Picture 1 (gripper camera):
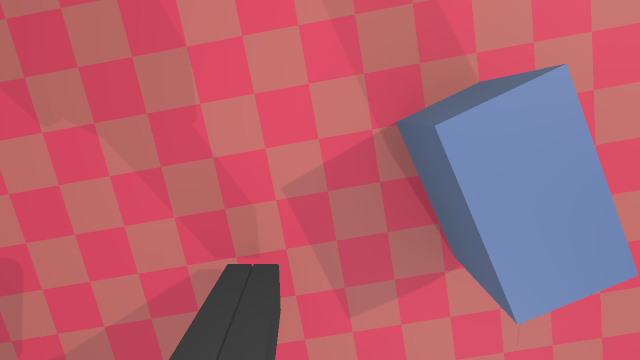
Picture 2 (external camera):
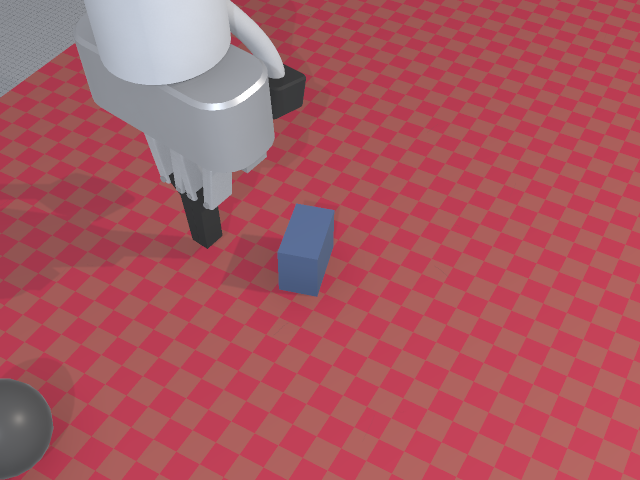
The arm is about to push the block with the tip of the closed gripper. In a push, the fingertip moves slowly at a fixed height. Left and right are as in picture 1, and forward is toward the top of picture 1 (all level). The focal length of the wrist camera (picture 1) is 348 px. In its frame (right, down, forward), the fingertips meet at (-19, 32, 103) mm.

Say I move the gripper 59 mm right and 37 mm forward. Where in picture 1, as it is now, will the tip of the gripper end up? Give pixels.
(462, 165)

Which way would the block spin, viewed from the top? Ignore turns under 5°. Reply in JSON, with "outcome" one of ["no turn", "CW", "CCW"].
{"outcome": "CW"}
